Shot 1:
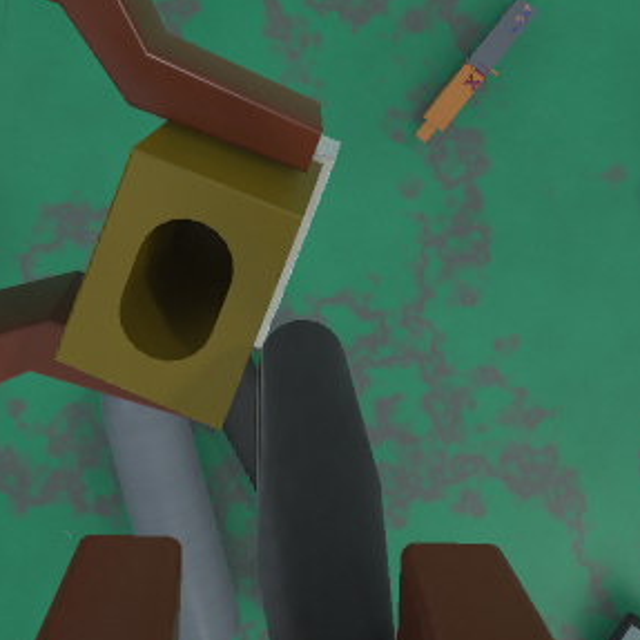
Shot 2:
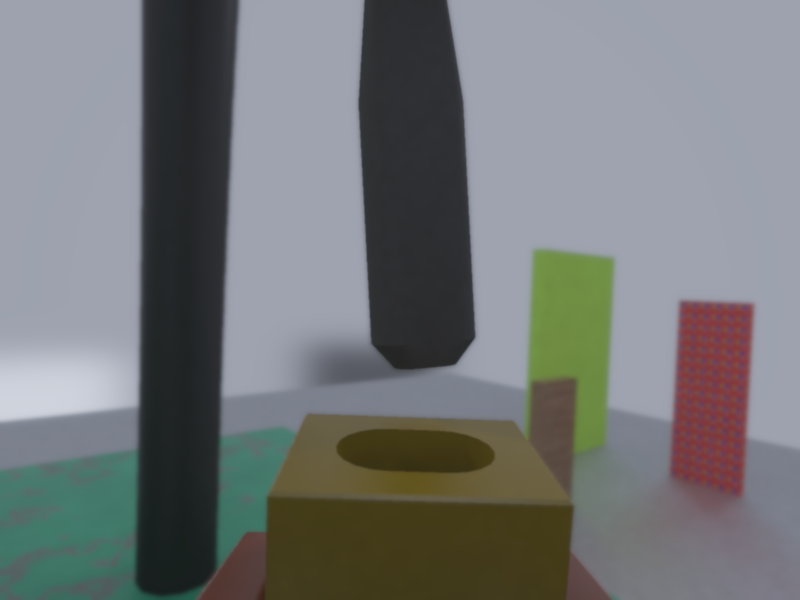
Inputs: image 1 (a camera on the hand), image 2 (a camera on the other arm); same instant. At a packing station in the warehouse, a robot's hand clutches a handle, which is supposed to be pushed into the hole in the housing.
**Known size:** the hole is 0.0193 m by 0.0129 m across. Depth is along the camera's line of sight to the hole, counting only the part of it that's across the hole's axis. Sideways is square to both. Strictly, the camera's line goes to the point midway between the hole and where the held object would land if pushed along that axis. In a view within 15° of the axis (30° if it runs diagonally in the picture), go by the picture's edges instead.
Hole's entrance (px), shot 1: x=175, y=290
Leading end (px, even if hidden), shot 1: x=298, y=378
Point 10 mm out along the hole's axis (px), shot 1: x=159, y=314
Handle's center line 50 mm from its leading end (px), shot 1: x=326, y=584
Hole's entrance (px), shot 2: x=415, y=448
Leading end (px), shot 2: x=425, y=365
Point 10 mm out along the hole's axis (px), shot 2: x=419, y=368
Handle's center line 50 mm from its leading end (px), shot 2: x=408, y=46
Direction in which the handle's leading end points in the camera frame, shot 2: [0.05, 1.00, 0.01]
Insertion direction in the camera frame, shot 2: [-0.04, 0.99, 0.12]
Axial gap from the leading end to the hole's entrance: 5.9 mm
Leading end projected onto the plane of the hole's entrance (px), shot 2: x=423, y=402
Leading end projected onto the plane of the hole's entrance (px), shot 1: x=302, y=361

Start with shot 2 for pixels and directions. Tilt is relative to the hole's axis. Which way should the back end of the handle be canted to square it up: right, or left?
It should be canted right.

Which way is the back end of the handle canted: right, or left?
It's canted left.

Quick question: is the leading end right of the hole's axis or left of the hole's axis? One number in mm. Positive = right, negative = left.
0.7

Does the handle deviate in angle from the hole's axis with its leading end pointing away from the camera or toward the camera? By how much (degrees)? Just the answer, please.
Toward, 6 degrees

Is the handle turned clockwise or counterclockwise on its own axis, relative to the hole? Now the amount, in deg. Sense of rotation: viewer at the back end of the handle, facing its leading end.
Counterclockwise, 16 degrees

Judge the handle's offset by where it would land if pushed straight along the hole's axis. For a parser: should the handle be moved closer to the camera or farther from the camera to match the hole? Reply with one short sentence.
It should be moved closer to the camera.
